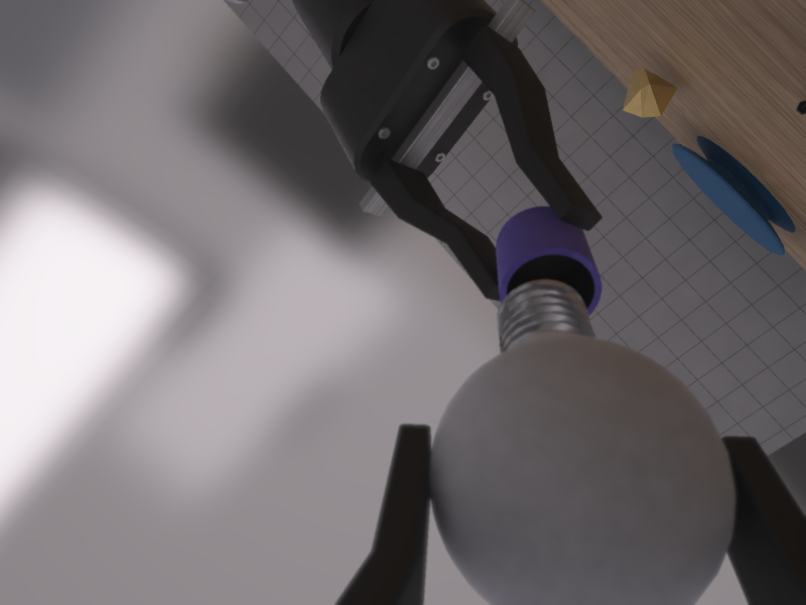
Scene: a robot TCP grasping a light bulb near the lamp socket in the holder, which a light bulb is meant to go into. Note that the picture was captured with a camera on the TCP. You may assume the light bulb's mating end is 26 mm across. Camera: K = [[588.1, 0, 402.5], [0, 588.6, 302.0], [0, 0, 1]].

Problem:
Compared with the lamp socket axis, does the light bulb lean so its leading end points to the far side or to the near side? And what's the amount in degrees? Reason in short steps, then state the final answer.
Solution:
If it were straight, the light bulb would be seen about 35° from end-on
It's seen about 35° from end-on
Its back end leans 35 - 35 = 0°
So: 0 deg

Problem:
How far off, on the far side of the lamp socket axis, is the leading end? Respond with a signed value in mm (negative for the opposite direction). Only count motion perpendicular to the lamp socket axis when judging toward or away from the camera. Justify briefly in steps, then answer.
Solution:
Leading end at (541, 315), lamp socket at (550, 292)
Gap along the axis ≈ 12.9 mm
Pushed straight in, it lands at (536, 291)
Its miss has a component of 3.4 px to the near side
Scale that way ≈ 2.71 px/mm
Offset = 3.4 / 2.71 = 1.3 mm
So: -1.3

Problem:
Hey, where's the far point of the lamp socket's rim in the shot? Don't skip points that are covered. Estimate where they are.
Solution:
(556, 326)

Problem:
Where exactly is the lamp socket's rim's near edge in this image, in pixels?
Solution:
(542, 255)

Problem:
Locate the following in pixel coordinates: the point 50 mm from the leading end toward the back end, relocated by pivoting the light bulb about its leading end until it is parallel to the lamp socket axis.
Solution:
(564, 442)
